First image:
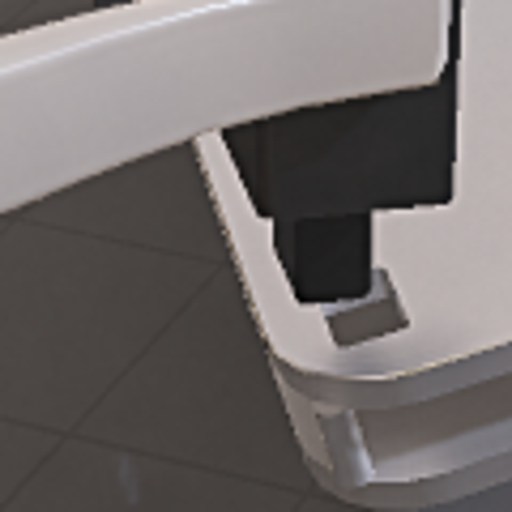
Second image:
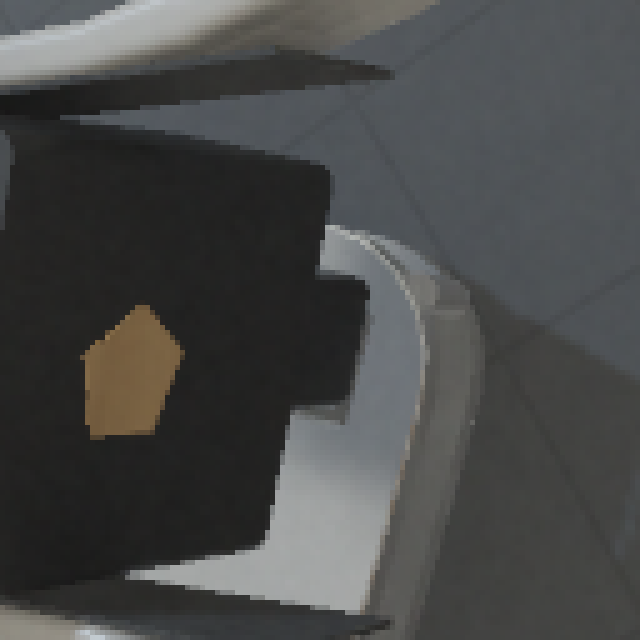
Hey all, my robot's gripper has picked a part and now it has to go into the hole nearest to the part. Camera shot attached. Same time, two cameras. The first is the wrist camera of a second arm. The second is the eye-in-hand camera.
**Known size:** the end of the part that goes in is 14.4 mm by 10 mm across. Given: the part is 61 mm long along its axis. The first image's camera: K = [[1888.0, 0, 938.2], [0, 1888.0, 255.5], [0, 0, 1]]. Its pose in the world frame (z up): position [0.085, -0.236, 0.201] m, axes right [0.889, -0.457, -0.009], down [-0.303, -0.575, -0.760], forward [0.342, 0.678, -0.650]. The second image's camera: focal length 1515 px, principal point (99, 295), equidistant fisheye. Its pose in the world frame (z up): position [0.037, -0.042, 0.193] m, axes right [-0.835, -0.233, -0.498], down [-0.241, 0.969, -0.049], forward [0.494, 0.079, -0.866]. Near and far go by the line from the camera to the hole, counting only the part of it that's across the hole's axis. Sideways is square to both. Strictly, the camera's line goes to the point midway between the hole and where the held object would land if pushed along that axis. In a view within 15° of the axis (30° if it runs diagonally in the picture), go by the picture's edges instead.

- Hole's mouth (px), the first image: (361, 306)
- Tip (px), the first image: (322, 277)
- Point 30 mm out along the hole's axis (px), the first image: (312, 133)
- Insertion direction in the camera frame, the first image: [0.01, 0.76, 0.65]
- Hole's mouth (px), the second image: (320, 360)
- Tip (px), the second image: (328, 333)
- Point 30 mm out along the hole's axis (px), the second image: (210, 357)
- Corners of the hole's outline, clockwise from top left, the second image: (297, 290), (374, 311), (343, 431), (267, 408)
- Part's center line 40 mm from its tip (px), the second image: (67, 340)
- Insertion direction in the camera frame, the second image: [0.50, 0.05, 0.87]
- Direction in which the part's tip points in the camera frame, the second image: [0.71, 0.00, 0.71]
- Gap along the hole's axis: 10 mm
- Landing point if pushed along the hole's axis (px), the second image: (359, 335)
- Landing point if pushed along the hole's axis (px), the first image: (339, 333)
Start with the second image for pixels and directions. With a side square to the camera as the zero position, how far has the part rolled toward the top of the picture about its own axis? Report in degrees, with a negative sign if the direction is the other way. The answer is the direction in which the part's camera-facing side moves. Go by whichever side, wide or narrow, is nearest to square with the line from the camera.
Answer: -15
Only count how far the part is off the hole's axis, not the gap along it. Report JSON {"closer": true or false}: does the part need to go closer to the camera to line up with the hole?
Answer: {"closer": false}
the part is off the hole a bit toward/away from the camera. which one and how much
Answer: toward, 5 mm
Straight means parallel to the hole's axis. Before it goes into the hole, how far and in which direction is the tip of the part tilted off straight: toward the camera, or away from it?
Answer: 15° toward the camera
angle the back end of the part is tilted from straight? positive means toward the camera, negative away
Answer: -15°
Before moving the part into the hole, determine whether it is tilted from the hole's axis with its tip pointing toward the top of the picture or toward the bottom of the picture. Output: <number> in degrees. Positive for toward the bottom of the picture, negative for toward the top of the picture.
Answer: -3
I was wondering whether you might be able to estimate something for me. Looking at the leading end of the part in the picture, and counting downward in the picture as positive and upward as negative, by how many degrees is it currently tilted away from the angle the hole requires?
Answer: -3°
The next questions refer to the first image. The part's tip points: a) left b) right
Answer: a
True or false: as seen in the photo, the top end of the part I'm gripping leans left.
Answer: False
